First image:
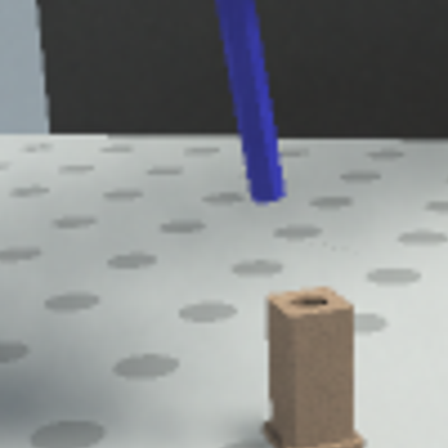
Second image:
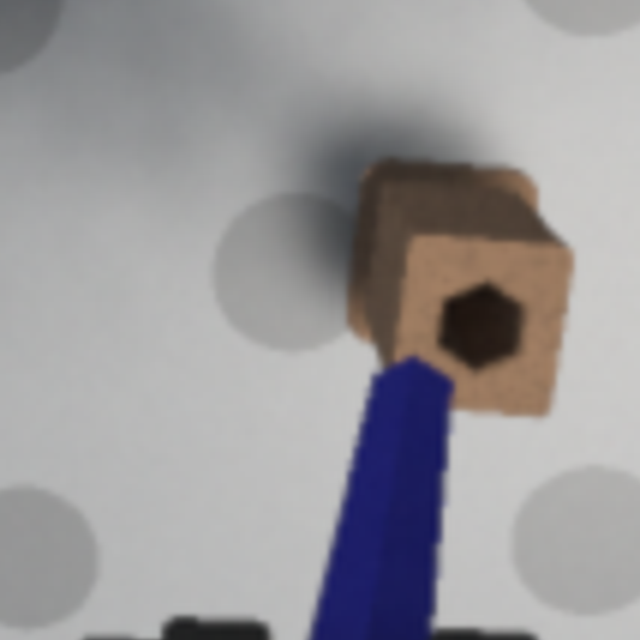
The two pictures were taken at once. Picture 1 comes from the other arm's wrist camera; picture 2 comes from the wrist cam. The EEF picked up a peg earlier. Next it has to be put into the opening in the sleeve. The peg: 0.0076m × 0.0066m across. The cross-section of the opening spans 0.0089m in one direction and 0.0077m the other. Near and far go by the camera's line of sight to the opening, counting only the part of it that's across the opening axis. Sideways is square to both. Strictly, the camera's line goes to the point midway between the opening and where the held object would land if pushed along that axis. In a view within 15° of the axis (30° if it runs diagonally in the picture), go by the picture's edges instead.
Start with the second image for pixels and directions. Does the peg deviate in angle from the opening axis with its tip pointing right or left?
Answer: Right

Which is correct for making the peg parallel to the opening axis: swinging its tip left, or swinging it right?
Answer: Left
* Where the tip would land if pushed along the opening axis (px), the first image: (272, 307)
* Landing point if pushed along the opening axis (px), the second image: (385, 327)
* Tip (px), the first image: (268, 198)
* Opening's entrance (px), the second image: (481, 327)
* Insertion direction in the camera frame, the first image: [0.06, 0.93, 0.36]
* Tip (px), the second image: (411, 398)
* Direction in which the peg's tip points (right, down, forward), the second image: [0.25, -0.28, 0.93]
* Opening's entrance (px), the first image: (309, 300)
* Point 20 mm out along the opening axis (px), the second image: (513, 383)
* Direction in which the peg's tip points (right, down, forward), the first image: [0.19, 0.90, 0.40]
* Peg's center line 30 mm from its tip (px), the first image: (244, 59)
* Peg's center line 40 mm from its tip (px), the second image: (383, 575)
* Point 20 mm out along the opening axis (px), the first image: (307, 213)
